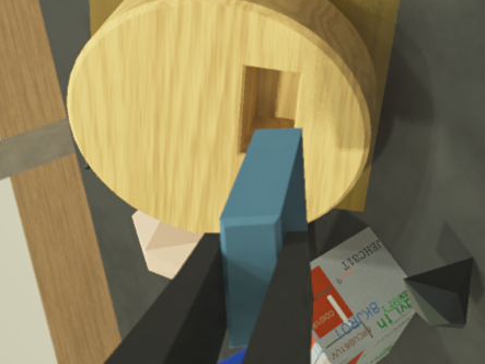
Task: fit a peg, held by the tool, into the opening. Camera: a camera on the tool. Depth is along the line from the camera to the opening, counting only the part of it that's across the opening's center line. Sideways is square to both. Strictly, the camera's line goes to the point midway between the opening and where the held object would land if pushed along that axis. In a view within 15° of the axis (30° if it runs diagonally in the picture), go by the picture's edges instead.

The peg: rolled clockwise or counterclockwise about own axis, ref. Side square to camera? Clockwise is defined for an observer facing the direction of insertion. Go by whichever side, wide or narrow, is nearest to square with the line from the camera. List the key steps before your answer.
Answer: Across its leading end, its midline runs from (264, 179) to (301, 177)
Square to the camera, that would run from (264, 174) to (300, 182)
So it's rolled about 17° counterclockwise
Answer: Counterclockwise
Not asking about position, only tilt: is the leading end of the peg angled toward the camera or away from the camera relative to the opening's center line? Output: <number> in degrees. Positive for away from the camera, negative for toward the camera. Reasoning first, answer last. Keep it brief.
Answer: Leading end at (282, 178)
30 mm back along its center line: (264, 243)
If it were straight, that would be at (254, 273)
The difference has a component of 27.1 px toward the camera
At about 3.29 px/mm, that's 27.1 / 3.29 = 8.2 mm
Its back end leans asin(8.2 / 30) = 16° that way, so its leading end points away from the camera
Answer: 16
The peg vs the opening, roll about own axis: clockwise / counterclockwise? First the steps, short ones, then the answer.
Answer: Across its leading end, its midline runs from (264, 179) to (301, 177)
Matched to the opening, that would run from (264, 176) to (301, 180)
So it's rolled about 10° counterclockwise
Answer: Counterclockwise
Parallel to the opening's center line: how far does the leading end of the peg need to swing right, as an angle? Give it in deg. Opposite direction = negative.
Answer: 0
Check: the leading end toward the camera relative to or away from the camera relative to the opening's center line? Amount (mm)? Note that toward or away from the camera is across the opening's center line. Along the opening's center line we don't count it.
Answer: Toward, 6.9 mm
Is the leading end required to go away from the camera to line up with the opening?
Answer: Yes
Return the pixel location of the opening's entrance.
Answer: (268, 115)
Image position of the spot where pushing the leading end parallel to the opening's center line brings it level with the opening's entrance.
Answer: (303, 106)
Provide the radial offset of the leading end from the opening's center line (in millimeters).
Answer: 11.3 mm
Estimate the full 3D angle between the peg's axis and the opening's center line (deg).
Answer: 16°
